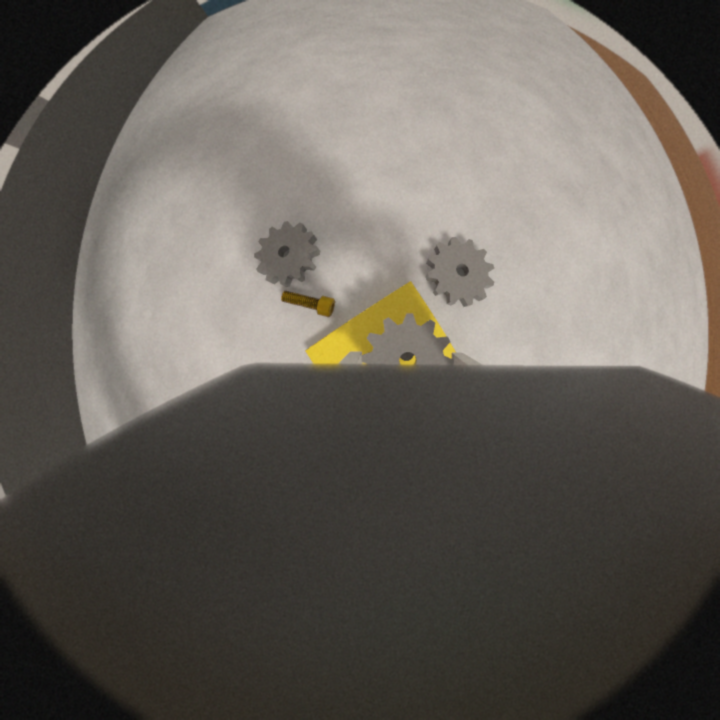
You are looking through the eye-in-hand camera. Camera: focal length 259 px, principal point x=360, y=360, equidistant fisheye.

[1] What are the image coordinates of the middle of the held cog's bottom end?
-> x=407, y=359
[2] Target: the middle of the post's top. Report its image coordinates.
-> x=406, y=353
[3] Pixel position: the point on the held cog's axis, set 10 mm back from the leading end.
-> x=407, y=360
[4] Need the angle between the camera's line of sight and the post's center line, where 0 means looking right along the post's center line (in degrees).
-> 5.7°
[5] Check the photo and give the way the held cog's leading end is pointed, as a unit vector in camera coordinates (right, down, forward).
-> [0.14, -0.08, 0.99]
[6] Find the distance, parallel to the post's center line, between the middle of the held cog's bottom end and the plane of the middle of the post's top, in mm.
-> Hard to tell when looking along the axis: roughly 0 to 17 mm. A look from the side would help.
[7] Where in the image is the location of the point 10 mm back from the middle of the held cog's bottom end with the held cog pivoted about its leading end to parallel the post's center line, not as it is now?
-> x=408, y=360
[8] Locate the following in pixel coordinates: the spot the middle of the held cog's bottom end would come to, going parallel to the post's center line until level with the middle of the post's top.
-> x=406, y=358
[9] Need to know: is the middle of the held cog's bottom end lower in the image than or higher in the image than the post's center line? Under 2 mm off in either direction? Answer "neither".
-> Lower
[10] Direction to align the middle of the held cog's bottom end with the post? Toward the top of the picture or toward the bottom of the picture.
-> Up
